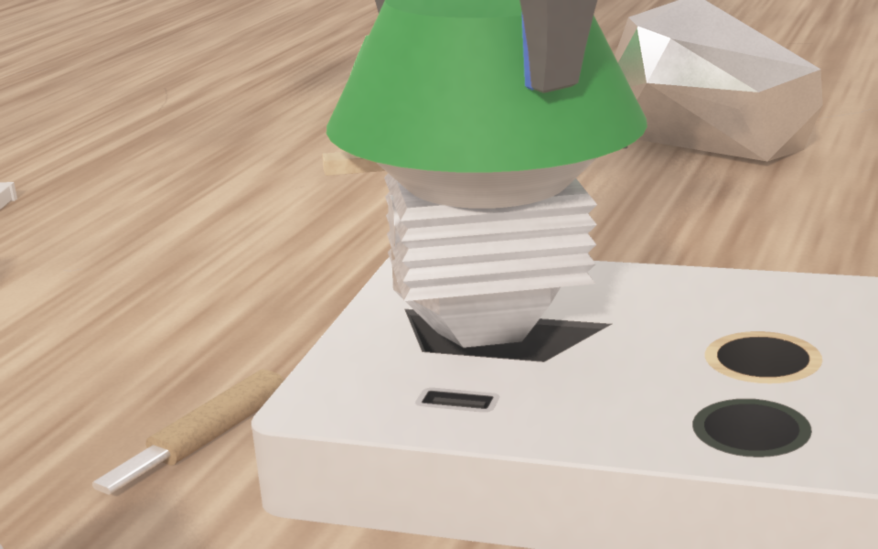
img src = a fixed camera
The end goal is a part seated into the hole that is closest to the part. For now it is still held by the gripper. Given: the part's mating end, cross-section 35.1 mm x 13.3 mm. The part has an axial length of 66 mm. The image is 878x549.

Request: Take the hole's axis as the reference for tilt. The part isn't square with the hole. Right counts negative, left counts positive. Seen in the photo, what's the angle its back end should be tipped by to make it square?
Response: 2.0°
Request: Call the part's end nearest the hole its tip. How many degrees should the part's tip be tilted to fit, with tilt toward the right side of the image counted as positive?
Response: 2.0°
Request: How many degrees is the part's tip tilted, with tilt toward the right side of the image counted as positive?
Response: -2.0°
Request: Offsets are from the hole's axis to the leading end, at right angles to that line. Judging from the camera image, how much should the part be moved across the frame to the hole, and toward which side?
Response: 1 mm toward the right
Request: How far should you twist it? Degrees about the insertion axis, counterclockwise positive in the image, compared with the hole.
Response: -26.0
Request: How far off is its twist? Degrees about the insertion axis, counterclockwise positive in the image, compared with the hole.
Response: +26.0
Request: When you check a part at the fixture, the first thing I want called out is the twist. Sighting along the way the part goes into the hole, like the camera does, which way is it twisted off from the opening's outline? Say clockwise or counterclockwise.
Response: counterclockwise
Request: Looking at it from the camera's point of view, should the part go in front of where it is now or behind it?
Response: behind
